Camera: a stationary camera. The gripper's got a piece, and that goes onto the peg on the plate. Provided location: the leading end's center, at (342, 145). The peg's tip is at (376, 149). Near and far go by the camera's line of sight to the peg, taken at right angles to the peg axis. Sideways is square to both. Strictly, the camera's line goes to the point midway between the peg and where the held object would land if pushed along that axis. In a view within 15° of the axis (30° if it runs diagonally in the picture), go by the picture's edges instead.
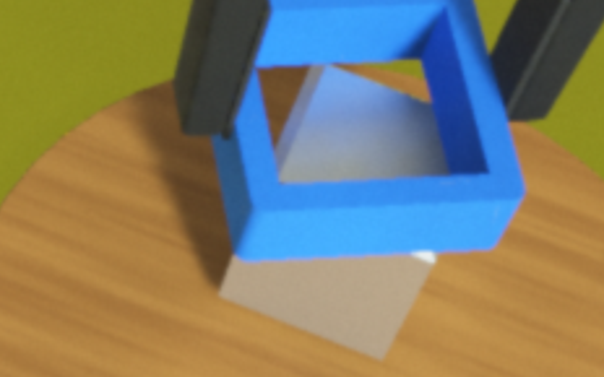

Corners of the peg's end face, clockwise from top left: (326, 65), (473, 119), (428, 238), (277, 180)
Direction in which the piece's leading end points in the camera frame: [-0.03, 0.48, 0.88]
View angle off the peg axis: 38°
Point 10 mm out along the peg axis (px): (395, 108)
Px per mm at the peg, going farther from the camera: 5.8
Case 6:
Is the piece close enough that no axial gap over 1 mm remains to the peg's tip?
Yes
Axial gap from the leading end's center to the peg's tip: 0.1 mm
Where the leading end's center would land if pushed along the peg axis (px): (341, 145)
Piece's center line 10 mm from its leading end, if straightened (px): (359, 103)
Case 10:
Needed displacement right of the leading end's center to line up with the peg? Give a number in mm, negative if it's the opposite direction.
4.6
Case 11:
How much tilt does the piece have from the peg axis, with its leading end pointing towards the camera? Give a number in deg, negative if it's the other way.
0
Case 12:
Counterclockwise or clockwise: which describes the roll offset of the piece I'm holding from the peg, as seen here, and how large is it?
Counterclockwise, 29°.
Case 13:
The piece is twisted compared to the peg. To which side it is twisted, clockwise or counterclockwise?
Counterclockwise
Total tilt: 0°
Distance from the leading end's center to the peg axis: 4.8 mm
